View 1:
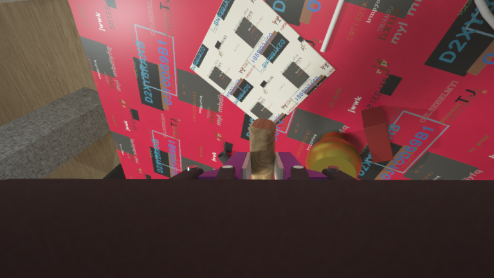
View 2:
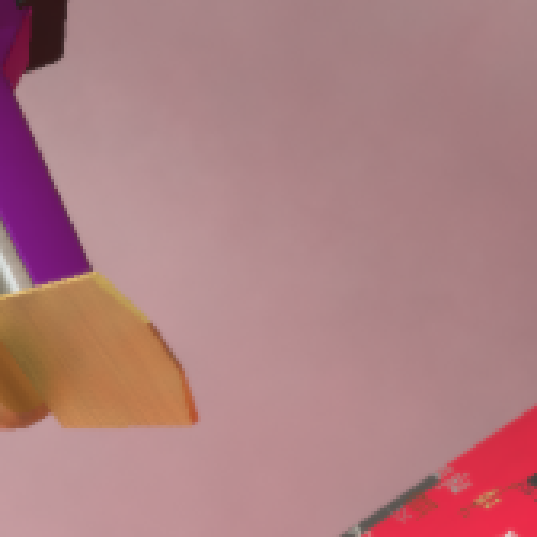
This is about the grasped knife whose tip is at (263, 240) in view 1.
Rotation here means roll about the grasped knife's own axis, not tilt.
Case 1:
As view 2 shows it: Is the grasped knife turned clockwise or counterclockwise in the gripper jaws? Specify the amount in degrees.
15° counterclockwise
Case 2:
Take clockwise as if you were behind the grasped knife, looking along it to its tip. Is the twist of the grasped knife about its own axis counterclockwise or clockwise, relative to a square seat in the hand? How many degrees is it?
15° clockwise
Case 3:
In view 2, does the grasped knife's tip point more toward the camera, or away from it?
Toward
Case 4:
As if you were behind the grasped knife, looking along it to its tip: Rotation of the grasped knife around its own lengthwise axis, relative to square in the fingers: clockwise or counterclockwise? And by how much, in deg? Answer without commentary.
15° clockwise
